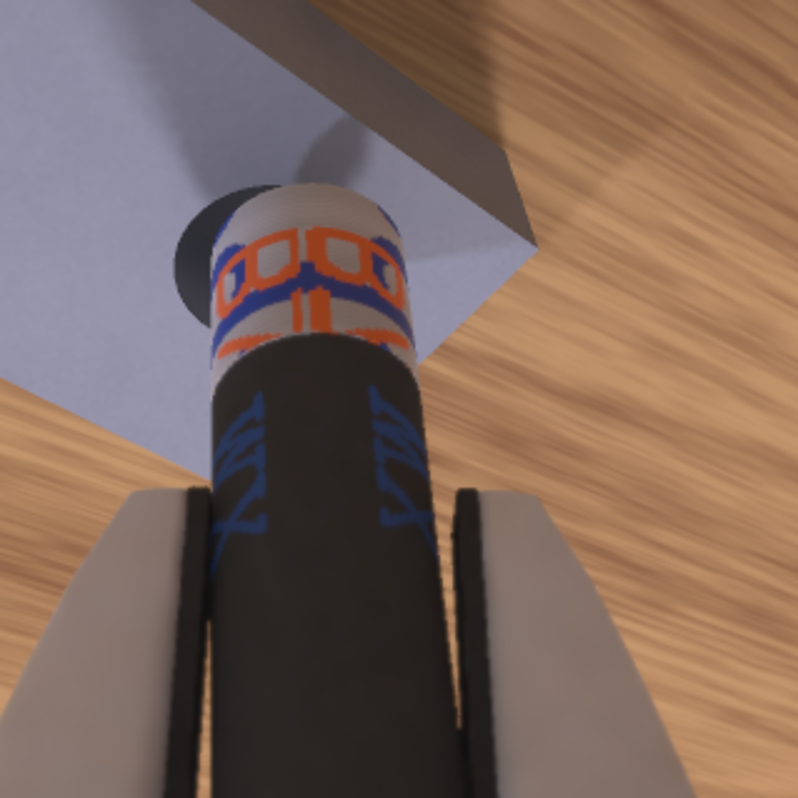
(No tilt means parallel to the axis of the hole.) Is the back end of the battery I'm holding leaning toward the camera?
No.

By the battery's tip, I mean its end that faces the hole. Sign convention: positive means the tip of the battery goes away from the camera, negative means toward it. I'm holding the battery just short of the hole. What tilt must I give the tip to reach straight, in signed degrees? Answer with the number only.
5

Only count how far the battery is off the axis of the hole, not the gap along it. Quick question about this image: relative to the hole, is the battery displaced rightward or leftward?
It's displaced rightward.

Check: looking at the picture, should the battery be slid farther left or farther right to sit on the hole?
Farther left

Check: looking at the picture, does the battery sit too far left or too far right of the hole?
Too far right

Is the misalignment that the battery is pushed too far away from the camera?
No

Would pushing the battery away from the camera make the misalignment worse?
No

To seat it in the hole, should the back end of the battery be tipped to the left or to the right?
right

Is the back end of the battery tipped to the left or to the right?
left
